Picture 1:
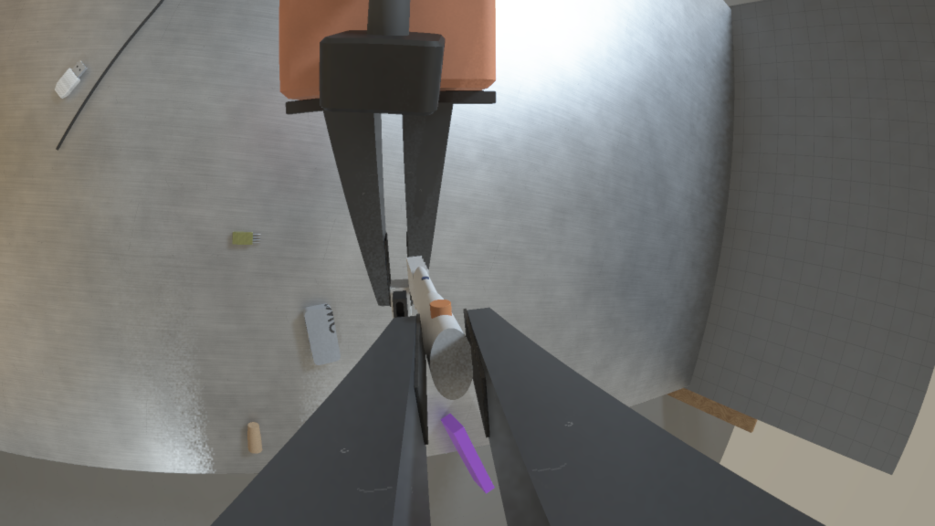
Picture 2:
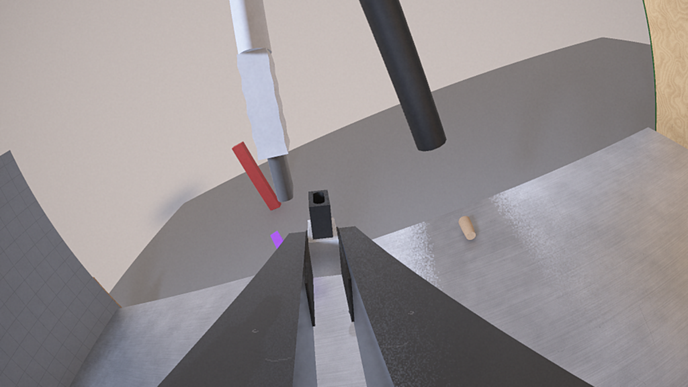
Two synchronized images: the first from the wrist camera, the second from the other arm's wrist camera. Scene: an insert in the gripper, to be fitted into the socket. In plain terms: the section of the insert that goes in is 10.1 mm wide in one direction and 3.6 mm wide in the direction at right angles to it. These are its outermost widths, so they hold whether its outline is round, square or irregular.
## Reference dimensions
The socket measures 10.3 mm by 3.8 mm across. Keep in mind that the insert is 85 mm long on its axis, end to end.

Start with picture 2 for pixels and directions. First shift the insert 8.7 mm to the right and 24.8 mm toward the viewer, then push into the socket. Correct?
No. That move goes the wrong way. Swing the insert's rear end 6 degrees to the right, pivoting on its tip. Move the insert 8.7 mm to the right and 24.8 mm away from the viewer. Then push it straight in.
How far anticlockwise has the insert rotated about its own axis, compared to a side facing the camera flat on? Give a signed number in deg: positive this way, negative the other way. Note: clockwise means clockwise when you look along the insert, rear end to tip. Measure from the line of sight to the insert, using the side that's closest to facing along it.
-7
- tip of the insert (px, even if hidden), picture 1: [412, 266]
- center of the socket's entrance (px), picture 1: [400, 311]
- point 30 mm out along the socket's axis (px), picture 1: [398, 339]
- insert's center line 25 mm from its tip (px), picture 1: [419, 284]
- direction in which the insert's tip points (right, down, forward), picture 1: [-0.23, -0.26, 0.94]
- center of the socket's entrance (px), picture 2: [318, 197]
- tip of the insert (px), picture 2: [286, 193]
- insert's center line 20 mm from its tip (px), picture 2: [266, 108]
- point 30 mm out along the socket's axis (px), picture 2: [309, 105]
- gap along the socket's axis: 12.2 mm
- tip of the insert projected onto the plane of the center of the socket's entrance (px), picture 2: [293, 238]
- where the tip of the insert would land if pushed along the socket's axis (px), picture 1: [412, 259]
